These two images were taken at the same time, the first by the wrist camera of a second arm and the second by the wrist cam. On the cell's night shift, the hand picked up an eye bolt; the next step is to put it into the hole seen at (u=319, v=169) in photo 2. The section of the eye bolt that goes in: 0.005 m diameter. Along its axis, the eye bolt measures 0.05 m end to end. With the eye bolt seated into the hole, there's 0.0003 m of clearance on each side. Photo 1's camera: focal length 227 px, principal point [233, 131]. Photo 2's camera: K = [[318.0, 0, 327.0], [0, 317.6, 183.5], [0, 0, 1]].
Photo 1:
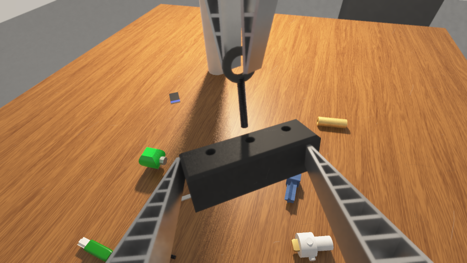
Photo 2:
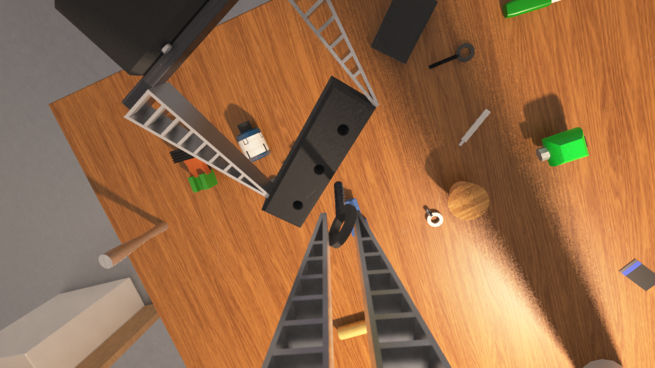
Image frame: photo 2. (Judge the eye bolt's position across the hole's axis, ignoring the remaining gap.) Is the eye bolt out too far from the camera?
Yes

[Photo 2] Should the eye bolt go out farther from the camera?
No

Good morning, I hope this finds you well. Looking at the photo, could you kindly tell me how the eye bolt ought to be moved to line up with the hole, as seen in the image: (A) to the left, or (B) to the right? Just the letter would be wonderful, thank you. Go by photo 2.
A

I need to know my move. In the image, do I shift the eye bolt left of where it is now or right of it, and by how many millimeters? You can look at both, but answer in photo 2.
Left of it, 10.2 mm
